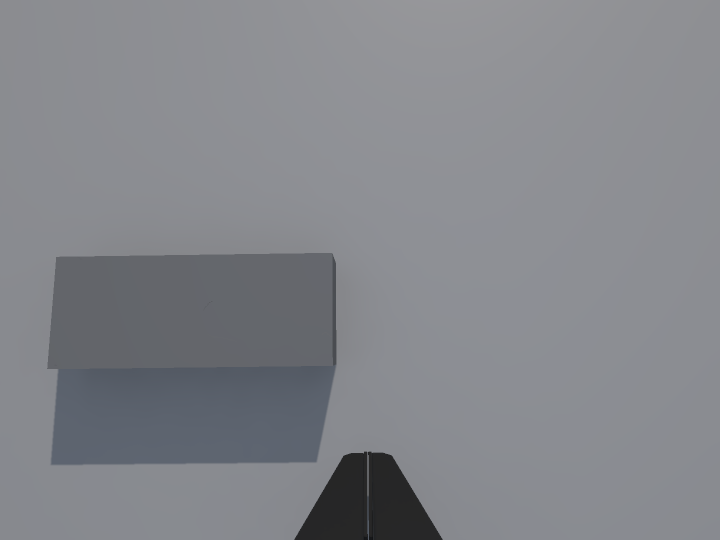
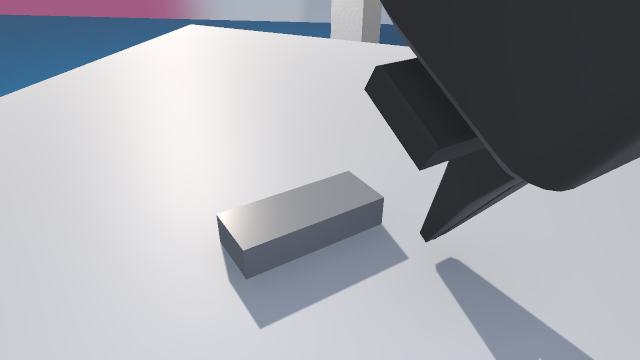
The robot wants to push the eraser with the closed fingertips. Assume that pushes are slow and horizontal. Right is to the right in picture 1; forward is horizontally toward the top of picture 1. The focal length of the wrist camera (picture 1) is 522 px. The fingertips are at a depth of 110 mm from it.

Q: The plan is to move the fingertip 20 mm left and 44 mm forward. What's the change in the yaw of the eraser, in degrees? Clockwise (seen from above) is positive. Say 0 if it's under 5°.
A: -39

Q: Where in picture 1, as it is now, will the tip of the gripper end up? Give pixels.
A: (280, 253)

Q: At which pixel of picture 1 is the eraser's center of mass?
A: (201, 312)
